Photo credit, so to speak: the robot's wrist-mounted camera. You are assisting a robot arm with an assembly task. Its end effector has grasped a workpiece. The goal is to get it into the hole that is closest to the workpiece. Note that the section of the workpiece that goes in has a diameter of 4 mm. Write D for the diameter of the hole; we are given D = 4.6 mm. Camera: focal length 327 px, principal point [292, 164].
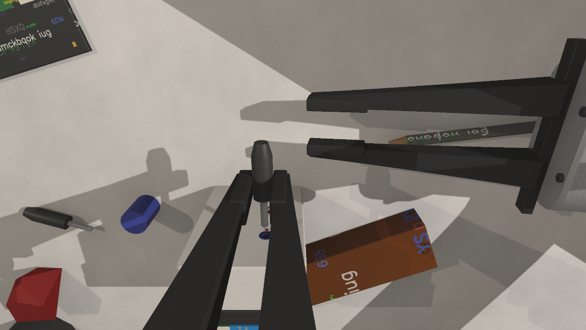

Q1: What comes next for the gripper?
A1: Shift the workpiece 0.6 mm to the right and 2.5 mm further from the camera. Then slide it straight in.
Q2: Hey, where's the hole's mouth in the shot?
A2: [266, 235]
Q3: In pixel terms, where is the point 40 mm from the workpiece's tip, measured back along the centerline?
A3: [261, 159]
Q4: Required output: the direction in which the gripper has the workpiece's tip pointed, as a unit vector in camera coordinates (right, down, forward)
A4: [0.00, 0.92, 0.40]
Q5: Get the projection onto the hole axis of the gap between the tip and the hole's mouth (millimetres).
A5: 7.8 mm
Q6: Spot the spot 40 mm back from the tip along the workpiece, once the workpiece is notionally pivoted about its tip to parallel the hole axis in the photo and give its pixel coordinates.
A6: [262, 158]
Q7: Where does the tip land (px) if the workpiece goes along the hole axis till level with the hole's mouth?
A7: [265, 237]
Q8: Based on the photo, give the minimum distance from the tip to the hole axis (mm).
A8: 2.5 mm
